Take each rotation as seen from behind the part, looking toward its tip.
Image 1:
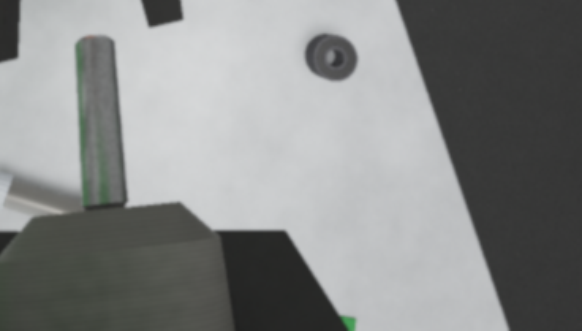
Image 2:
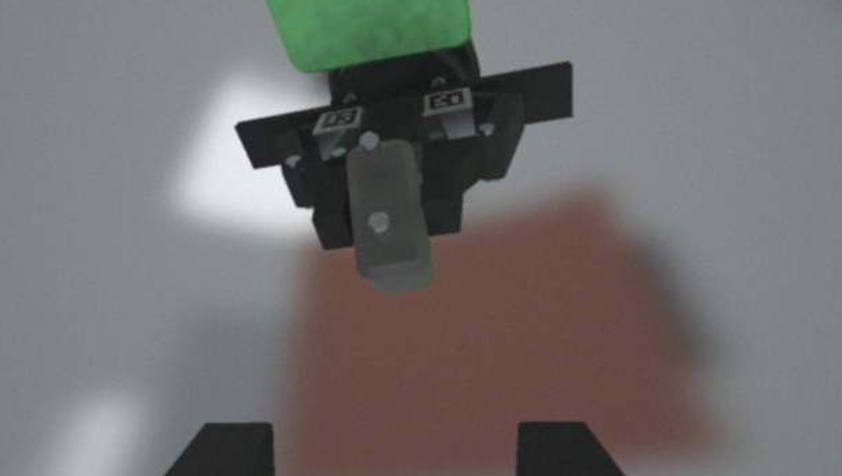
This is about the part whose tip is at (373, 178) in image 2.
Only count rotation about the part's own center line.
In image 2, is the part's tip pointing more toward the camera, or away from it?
Toward

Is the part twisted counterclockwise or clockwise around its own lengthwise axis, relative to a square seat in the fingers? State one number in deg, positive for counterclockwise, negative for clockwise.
-2.9

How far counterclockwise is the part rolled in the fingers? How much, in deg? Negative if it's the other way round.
-2.9
